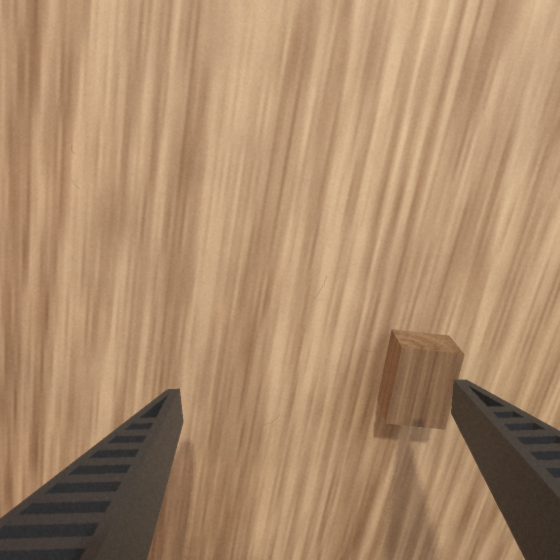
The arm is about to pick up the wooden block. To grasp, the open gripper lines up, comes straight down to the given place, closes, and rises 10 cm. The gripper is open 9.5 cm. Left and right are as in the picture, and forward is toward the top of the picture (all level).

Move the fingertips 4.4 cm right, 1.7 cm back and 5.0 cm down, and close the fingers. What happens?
It's held firmly, and lifts cleanly.
